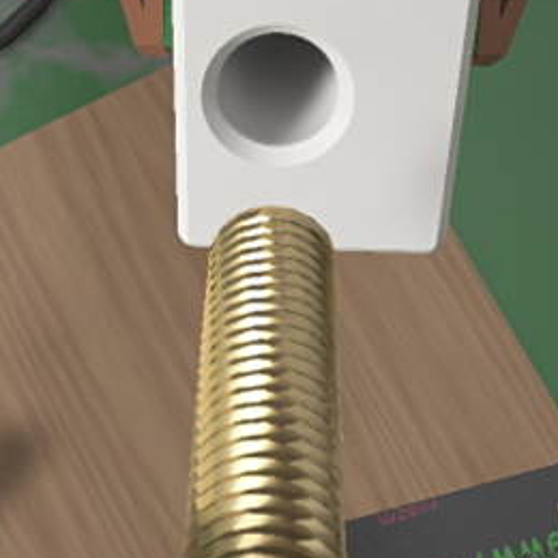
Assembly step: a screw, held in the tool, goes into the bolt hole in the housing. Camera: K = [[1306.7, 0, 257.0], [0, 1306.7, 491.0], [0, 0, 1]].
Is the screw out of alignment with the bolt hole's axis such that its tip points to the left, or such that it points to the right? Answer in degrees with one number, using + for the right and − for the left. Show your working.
Tip at (272, 257)
50 mm back along its center line: (264, 547)
If it were straight, that would be at (264, 547)
The difference has a component of 0.0 px to the left
At about 10.31 px/mm, that's 0.0 / 10.31 = 0.0 mm
Its rear end leans asin(0.0 / 50) = 0° that way
=> 0
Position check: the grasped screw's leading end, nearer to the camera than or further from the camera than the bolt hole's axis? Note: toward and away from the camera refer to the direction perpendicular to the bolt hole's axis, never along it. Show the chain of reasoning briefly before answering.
Tip at (272, 257), bolt hole at (277, 98)
Gap along the axis ≈ 25.2 mm
Pushed straight in, it lands at (274, 154)
Its miss has a component of 56.3 px further from the camera
Scale that way ≈ 6.71 px/mm
Offset = 56.3 / 6.71 = 8.4 mm
=> Further
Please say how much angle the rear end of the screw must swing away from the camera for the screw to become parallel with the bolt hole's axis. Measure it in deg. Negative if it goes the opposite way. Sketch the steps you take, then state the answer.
If it were straight, the screw would be seen about 34° from end-on
It's seen about 34° from end-on
Its rear end leans 34 - 34 = 0°
=> 0
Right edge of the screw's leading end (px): (330, 258)
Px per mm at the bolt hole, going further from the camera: 6.9
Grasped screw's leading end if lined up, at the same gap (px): (275, 198)
